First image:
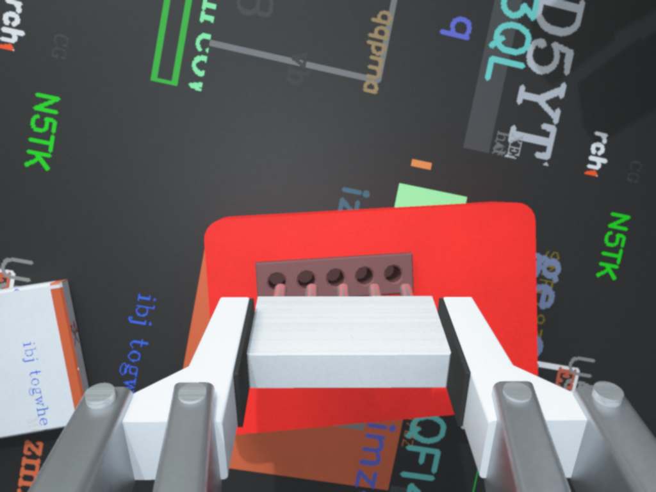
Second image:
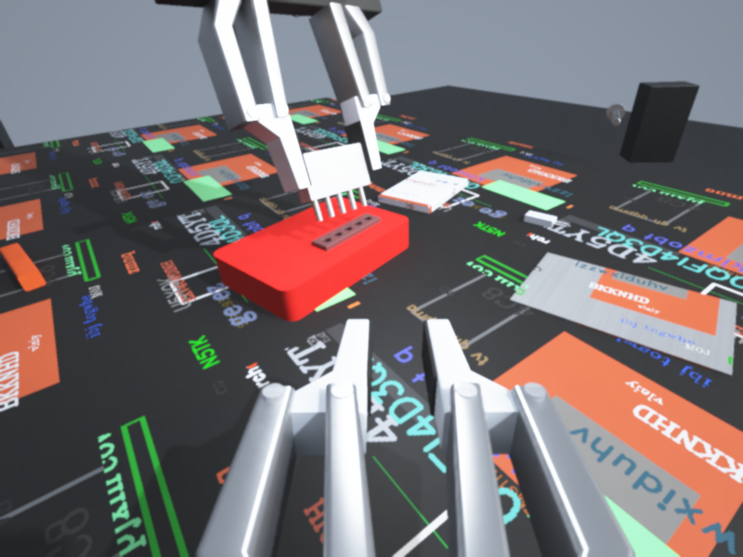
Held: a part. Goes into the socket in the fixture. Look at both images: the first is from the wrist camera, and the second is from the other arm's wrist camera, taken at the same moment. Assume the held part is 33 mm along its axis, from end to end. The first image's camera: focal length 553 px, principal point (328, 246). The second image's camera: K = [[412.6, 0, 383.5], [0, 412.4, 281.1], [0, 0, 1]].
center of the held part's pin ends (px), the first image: (343, 289)
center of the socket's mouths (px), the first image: (335, 278)
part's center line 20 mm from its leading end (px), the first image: (346, 334)
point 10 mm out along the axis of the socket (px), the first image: (340, 284)
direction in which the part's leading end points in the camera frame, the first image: [-0.01, -0.45, 0.89]
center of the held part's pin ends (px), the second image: (343, 212)
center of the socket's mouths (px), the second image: (347, 228)
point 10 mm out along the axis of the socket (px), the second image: (346, 211)
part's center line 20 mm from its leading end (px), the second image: (332, 175)
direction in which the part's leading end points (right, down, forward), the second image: [0.25, 0.93, 0.26]
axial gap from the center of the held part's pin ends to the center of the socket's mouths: 9.0 mm
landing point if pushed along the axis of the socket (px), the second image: (344, 228)
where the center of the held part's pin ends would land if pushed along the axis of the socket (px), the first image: (339, 283)
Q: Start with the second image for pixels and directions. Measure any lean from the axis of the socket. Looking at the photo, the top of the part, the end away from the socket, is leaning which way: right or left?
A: left
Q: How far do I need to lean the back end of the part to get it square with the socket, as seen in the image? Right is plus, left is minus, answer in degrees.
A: 10°
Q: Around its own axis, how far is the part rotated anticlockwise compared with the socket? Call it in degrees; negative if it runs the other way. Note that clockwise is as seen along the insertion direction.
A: -2
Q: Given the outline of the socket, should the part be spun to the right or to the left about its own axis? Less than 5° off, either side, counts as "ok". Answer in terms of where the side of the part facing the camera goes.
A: ok
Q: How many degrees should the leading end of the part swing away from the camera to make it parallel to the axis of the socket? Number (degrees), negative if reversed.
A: +19
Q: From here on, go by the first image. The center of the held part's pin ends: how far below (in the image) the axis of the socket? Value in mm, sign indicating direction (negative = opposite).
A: +1.4
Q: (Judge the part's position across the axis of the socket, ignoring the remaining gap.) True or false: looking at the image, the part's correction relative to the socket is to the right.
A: False
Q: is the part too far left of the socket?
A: no
